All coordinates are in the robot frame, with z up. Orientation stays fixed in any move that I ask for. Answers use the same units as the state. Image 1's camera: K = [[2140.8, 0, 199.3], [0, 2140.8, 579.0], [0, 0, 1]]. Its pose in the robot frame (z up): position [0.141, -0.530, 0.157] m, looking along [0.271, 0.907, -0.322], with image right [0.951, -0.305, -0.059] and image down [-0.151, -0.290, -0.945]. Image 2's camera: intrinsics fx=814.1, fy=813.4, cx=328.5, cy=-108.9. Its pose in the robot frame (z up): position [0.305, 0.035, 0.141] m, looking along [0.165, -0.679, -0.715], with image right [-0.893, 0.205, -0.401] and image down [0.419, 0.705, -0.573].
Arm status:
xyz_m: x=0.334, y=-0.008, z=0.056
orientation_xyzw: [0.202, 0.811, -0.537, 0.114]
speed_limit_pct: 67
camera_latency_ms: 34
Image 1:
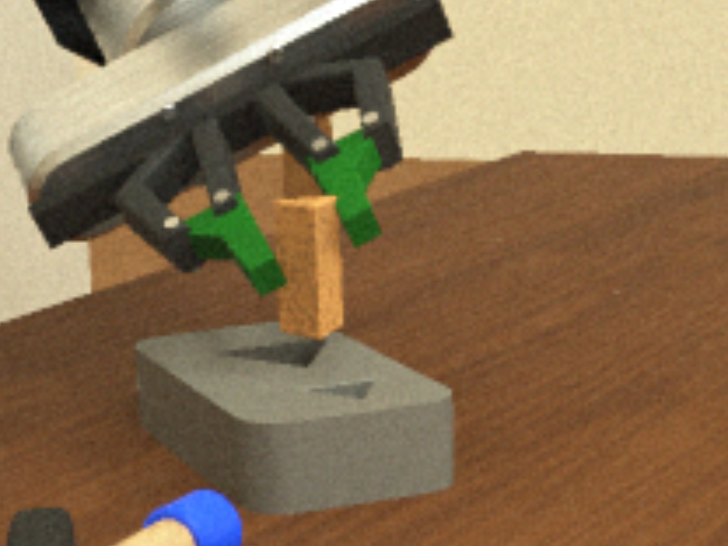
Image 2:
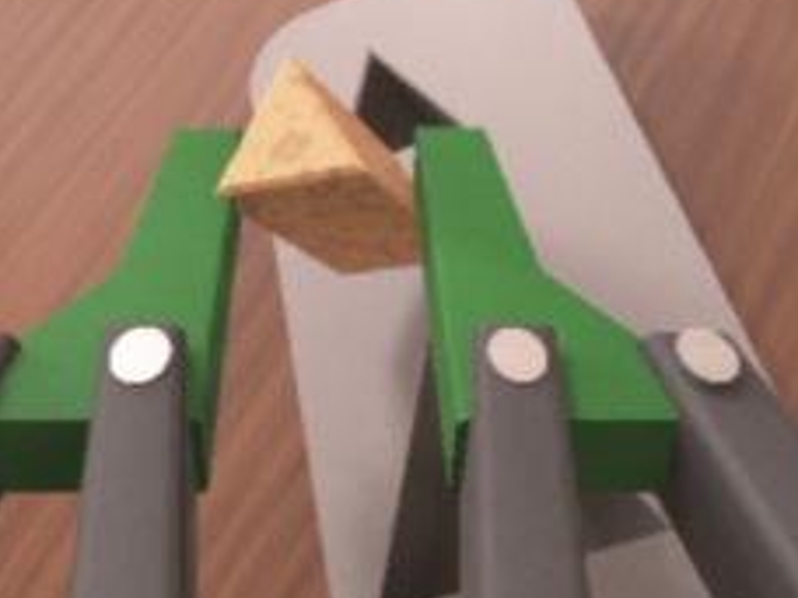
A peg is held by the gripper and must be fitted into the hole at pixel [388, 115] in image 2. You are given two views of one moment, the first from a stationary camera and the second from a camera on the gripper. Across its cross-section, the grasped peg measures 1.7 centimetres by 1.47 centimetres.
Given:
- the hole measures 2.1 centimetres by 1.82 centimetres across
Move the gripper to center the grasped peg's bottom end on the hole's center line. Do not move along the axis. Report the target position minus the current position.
x=0.000, y=-0.021, z=0.000
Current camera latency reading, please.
34 ms
